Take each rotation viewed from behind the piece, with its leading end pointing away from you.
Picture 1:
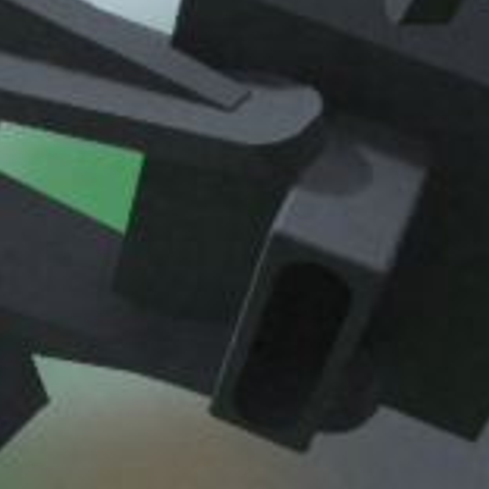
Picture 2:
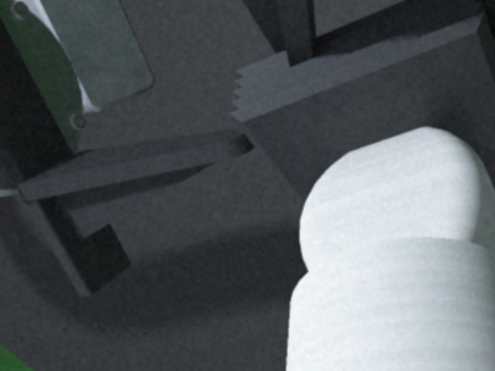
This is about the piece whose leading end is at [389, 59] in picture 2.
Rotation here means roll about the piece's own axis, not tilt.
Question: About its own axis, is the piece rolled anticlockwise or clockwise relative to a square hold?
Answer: anticlockwise

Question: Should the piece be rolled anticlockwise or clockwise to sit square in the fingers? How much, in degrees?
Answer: 25° clockwise
